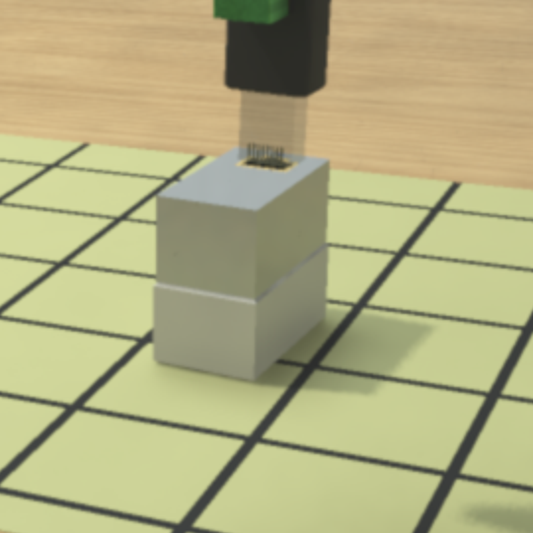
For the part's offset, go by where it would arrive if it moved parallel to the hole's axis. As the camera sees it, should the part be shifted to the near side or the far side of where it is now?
the far side
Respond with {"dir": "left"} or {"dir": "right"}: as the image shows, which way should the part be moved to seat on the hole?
{"dir": "left"}
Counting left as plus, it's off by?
-0.8 mm
